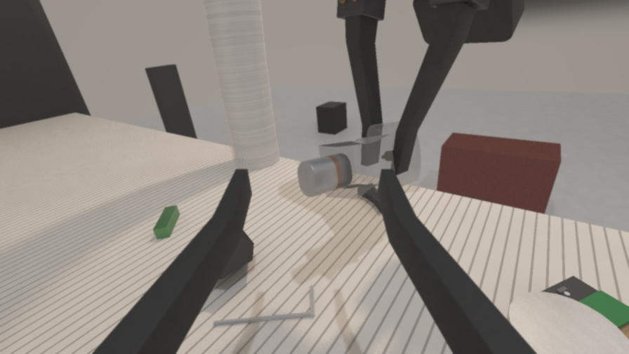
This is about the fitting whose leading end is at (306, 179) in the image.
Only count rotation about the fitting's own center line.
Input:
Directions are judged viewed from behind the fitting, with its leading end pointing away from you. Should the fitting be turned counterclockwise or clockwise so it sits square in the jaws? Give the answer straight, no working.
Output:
counterclockwise

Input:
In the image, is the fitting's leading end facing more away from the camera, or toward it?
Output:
toward

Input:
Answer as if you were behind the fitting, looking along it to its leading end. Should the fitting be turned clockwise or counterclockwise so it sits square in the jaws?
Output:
counterclockwise

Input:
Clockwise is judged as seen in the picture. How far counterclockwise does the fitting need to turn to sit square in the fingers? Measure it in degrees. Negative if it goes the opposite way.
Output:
-16.6
